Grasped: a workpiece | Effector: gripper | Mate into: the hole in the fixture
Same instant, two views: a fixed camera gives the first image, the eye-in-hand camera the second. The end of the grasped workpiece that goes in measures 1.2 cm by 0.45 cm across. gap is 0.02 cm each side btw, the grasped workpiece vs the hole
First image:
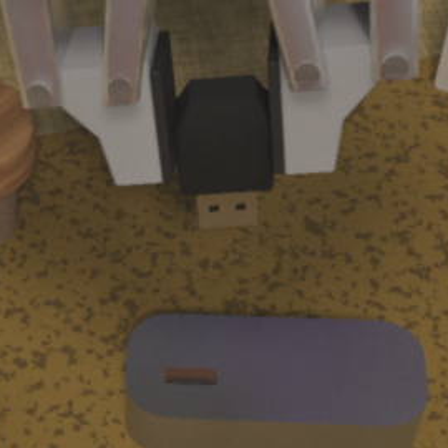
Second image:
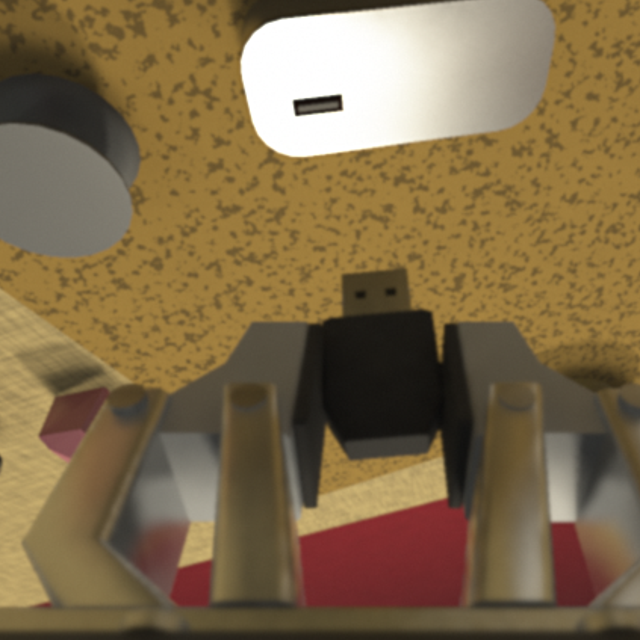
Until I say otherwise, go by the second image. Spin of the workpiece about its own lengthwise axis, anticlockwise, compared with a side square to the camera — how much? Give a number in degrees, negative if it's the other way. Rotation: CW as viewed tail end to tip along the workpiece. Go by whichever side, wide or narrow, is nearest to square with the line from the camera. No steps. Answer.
+2
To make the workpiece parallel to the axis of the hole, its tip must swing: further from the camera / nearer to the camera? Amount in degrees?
1 degree further
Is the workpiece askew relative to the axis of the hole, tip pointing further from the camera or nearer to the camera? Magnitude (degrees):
1 degree nearer
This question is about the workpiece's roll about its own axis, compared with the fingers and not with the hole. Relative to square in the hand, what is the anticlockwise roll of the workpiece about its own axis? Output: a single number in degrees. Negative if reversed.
+4
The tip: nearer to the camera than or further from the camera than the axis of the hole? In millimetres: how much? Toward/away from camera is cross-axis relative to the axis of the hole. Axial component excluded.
3.6 mm further
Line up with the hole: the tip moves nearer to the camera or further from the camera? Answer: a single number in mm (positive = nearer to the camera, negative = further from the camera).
+3.6
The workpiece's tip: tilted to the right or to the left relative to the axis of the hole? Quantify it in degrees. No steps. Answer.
6 degrees right
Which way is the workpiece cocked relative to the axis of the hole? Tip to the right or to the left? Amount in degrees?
6 degrees right
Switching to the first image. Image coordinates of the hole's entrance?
x=190, y=376
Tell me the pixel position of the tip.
x=227, y=219
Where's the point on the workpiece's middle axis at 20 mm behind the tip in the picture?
x=224, y=146
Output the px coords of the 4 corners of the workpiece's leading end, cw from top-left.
x=198, y=213, x=256, y=208, x=257, y=225, x=198, y=229
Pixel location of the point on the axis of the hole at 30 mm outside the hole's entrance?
x=197, y=292
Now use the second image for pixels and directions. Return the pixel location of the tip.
x=374, y=278
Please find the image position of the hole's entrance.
x=318, y=105
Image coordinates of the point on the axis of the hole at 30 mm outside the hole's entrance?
x=331, y=180
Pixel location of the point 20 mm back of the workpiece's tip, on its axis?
x=381, y=367
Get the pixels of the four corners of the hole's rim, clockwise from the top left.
x=290, y=98, x=343, y=92, x=344, y=111, x=293, y=118
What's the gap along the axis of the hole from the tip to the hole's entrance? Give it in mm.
56.5 mm
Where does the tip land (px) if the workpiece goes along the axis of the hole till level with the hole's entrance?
x=339, y=115
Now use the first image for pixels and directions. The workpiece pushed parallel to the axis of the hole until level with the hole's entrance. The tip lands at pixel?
x=210, y=387
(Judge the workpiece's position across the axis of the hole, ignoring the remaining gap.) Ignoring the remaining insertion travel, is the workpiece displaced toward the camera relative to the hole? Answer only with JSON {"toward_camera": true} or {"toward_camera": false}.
{"toward_camera": true}
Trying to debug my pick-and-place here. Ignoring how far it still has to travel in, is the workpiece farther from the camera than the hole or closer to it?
Closer
